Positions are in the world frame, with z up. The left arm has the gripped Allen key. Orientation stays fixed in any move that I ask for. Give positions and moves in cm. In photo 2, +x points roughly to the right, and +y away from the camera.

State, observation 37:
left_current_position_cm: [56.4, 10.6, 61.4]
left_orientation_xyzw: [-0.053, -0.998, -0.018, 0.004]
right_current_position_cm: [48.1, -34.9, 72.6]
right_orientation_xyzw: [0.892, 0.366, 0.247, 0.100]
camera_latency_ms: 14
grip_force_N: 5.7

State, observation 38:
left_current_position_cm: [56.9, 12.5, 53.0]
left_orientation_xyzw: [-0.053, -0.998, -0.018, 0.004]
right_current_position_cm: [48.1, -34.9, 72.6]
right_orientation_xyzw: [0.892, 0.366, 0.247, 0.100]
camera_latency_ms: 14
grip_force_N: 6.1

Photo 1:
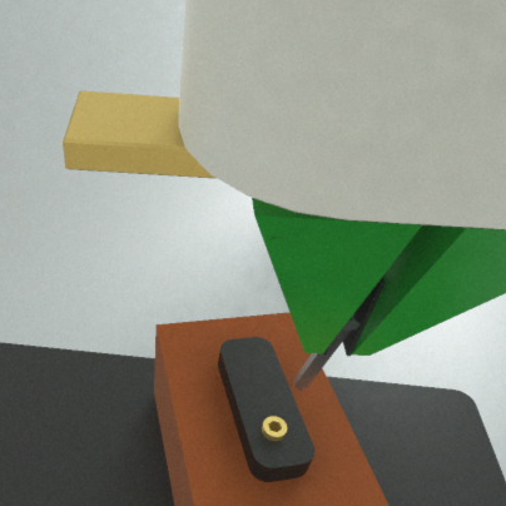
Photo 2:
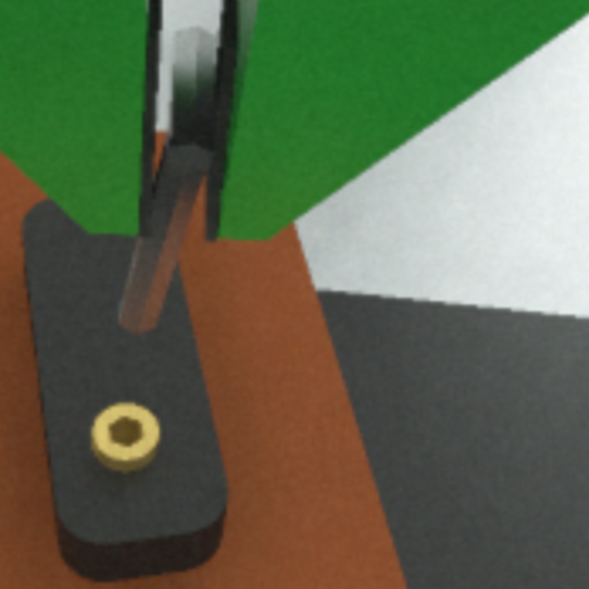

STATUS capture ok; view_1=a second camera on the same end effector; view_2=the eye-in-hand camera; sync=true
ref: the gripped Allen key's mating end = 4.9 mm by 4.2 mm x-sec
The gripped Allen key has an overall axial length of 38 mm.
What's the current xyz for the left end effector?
[56.9, 12.5, 53.0]
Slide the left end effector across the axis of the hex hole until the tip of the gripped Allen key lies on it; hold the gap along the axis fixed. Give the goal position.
[56.9, 13.1, 53.0]
